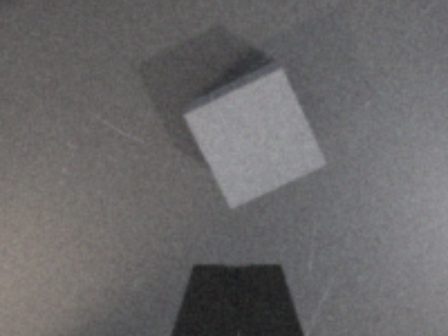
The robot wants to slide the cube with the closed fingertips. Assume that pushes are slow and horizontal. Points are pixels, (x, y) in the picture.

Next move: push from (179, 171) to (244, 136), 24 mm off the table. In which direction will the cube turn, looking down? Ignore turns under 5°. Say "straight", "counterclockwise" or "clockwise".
straight
